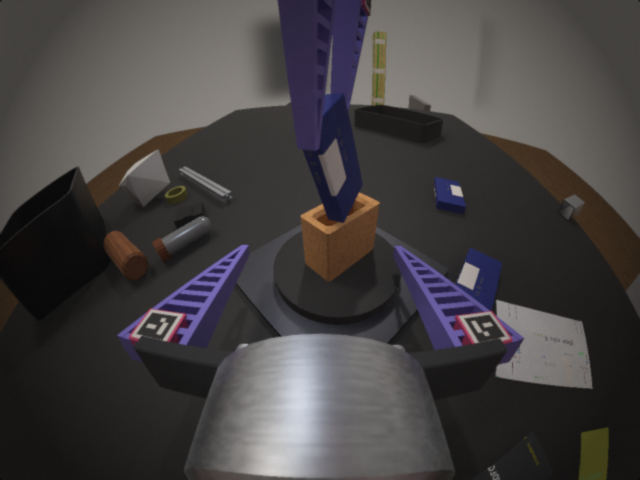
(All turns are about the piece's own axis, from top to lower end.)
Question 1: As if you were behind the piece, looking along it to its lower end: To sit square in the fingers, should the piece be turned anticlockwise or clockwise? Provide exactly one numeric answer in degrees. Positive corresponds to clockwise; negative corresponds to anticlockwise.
-12
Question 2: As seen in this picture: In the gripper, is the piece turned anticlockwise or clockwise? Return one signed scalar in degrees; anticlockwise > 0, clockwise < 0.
-12
